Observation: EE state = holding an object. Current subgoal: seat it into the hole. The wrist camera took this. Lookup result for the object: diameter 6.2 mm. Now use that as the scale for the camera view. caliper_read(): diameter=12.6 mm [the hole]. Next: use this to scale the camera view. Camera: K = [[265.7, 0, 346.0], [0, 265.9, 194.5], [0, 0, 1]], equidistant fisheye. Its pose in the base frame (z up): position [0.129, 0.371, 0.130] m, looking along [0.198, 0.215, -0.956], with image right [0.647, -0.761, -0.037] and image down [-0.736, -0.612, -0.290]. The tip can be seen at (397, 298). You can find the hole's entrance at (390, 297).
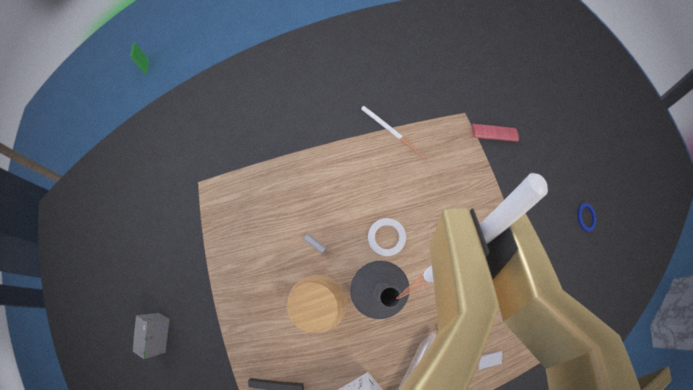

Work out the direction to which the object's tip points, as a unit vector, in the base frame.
[-0.31, -0.06, -0.95]

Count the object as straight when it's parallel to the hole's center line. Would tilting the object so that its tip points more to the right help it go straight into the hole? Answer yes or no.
yes

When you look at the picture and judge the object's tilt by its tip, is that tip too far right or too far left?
The tip is too far left.
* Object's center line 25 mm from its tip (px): (411, 288)

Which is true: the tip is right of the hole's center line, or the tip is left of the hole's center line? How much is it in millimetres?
Right, 3.0 mm

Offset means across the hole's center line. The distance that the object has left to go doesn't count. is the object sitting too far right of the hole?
yes
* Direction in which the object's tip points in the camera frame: [-0.12, 0.54, 0.83]

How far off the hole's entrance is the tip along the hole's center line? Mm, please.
Unclear when looking along the axis: about 5 to 23 mm. A look from the side would settle it.

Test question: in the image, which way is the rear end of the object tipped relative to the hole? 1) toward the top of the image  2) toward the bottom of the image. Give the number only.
1
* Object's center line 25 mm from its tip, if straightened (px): (404, 302)

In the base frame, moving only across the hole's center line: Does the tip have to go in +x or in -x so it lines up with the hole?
-x

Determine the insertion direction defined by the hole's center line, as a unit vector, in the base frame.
[0.00, 0.00, -1.00]
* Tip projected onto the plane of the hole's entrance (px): (394, 296)
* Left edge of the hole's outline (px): (380, 297)
